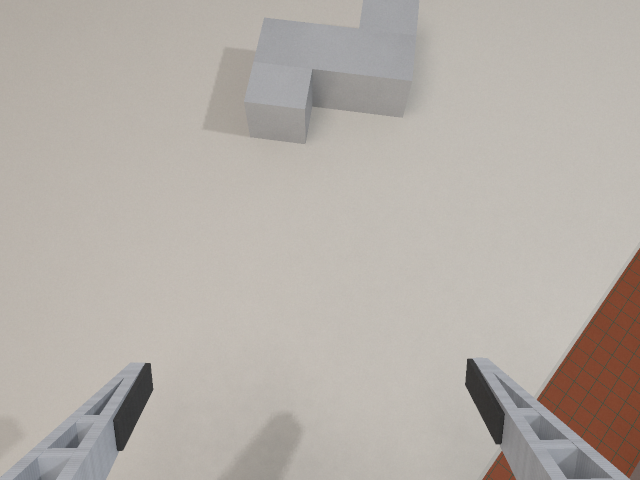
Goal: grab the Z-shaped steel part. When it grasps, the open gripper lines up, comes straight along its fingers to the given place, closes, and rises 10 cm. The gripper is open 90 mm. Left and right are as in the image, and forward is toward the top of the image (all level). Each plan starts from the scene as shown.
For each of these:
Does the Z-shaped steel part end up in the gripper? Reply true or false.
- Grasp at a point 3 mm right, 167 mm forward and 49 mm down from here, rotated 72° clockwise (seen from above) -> false
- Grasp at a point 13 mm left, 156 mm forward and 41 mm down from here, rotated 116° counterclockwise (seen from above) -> false
